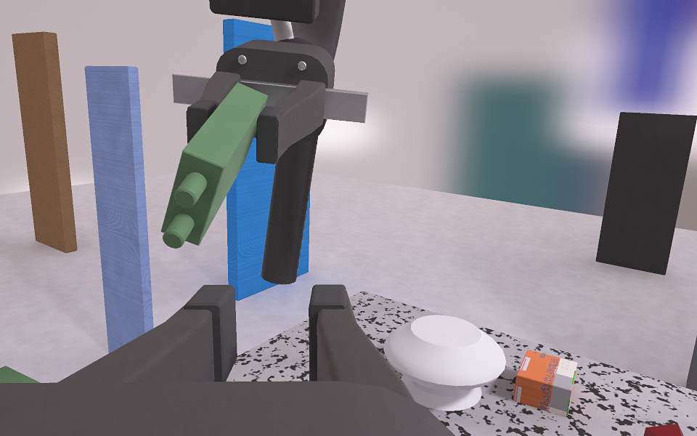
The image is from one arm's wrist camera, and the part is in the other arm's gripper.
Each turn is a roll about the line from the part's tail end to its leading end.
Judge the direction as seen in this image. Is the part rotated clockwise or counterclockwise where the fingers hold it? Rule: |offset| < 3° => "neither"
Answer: Clockwise
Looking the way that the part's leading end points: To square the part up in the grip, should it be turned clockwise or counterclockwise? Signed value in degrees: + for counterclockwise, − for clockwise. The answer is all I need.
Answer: -19
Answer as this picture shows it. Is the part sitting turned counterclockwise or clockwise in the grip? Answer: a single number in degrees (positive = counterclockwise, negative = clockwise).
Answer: -19
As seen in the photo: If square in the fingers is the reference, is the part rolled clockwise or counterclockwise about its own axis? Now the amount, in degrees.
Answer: Clockwise, 19°
